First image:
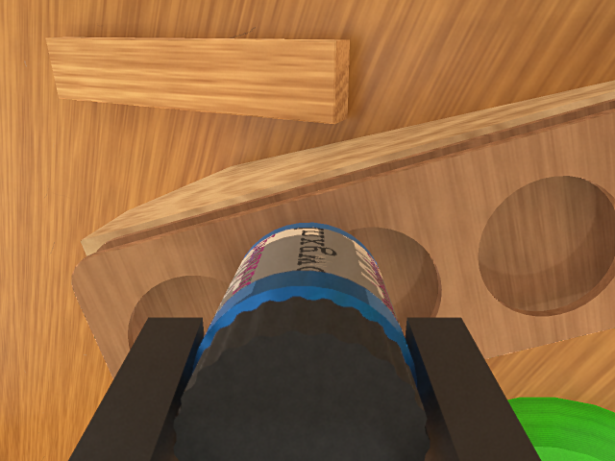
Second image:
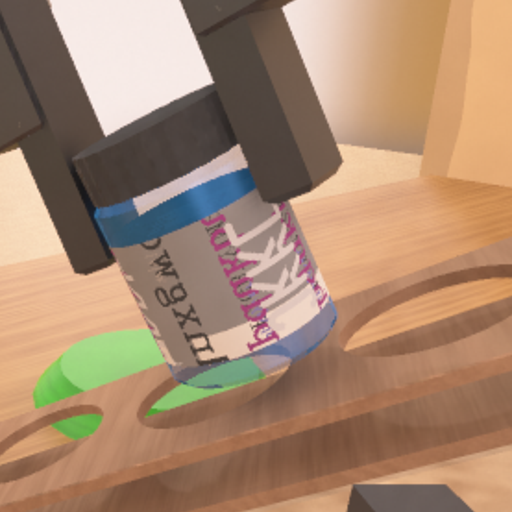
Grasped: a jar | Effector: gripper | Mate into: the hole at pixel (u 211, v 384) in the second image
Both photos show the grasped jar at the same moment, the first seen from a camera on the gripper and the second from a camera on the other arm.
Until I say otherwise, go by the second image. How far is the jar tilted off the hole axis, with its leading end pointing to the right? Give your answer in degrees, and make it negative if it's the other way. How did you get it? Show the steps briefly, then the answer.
Leading end at x=254, y=348
50 mm back along its center line: x=166, y=158
If it were straight, that would be at x=161, y=160
The difference has a component of 4.4 px to the right
At about 4.66 px/mm, that's 4.4 / 4.66 = 0.9 mm
Its back end leans asin(0.9 / 50) = 1° that way, so its leading end points to the left
=> -1
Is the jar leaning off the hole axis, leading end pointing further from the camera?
Yes
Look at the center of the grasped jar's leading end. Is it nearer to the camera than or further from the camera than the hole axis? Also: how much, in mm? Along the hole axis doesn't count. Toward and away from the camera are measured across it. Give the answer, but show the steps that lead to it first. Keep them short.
The second image: leading end at x=254, y=348, hole at x=211, y=384
The first image: leading end at x=309, y=291, hole at x=369, y=296
Let g be the gap along the axis, d the offset away from the second image's camera, and s the offset to the right in the second image
s ≈ 12.9 mm
In the second image it looks 3.5 mm out along the axis: 0.94 g + 0.35 d - 0.01 s = 3.5
In the first image it looks -6.0 mm out along the axis: 0.42 g + 0.89 d + 0.16 s = -6.0
Solving: g = 8.8 mm, d = -13.2 mm
=> 13.2 mm nearer
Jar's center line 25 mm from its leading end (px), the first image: x=306, y=335
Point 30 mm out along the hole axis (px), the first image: x=387, y=349
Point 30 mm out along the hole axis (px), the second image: x=160, y=284
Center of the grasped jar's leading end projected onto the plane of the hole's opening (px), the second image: x=269, y=380
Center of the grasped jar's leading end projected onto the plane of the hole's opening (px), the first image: x=308, y=279
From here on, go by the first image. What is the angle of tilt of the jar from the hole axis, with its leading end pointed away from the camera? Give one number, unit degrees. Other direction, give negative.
+1
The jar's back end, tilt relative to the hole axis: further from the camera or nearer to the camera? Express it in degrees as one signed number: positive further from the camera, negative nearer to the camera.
-1
